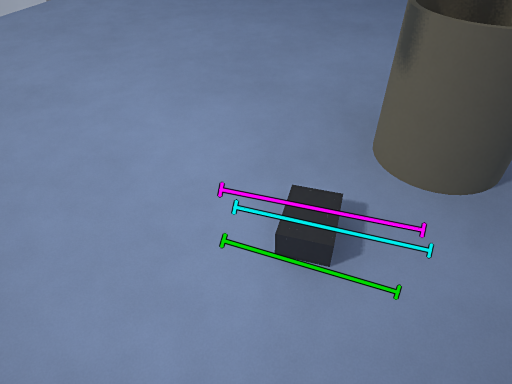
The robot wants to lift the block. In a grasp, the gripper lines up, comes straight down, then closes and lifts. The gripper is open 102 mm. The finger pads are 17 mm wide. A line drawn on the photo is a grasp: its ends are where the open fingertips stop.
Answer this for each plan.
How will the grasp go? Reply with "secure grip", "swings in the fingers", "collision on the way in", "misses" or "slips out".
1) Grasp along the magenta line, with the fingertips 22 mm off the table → misses
